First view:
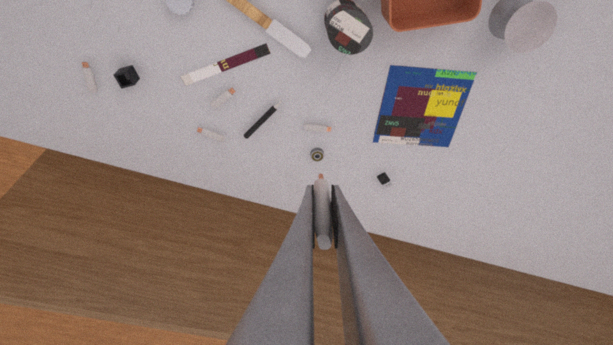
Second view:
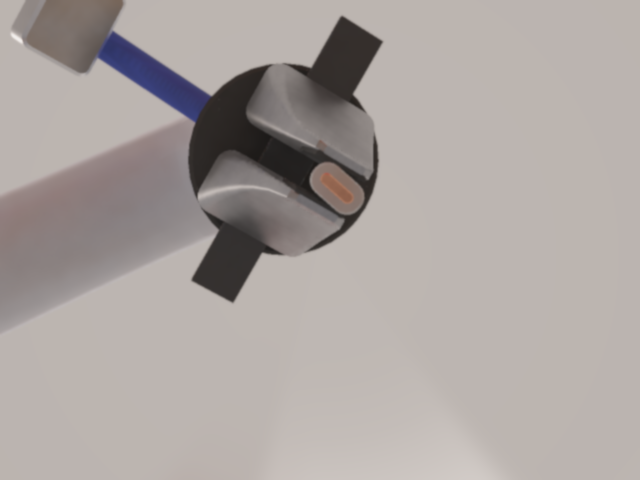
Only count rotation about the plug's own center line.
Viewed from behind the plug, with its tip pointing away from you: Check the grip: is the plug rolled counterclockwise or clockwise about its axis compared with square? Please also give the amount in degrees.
Counterclockwise, 11.5°
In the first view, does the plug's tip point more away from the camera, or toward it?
Away
